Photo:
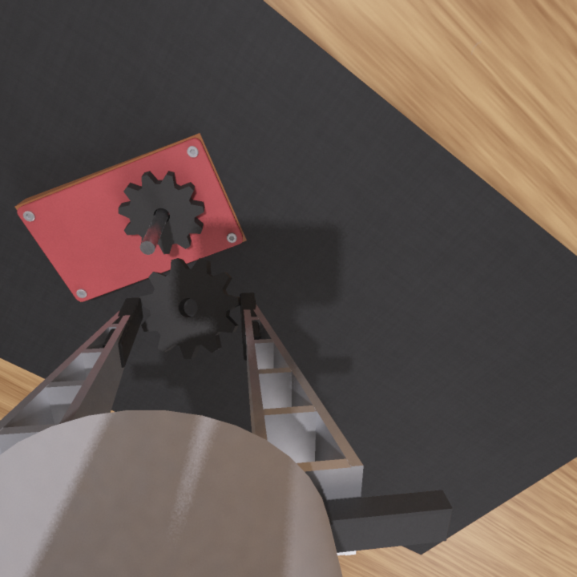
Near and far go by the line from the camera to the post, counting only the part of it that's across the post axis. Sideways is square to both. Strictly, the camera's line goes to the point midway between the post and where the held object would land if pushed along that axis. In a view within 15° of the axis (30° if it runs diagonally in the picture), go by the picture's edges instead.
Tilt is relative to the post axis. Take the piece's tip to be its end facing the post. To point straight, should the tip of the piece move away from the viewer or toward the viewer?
toward

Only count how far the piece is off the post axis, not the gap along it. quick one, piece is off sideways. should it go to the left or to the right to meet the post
to the left

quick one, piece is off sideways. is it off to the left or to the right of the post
to the right

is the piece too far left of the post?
no

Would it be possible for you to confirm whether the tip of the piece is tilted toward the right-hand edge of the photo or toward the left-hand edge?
It is tilted toward the right-hand edge.

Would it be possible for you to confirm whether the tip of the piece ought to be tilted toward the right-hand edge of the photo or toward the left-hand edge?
It ought to be tilted toward the left-hand edge.

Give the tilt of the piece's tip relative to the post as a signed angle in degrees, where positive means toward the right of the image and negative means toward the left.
+18°

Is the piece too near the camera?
No
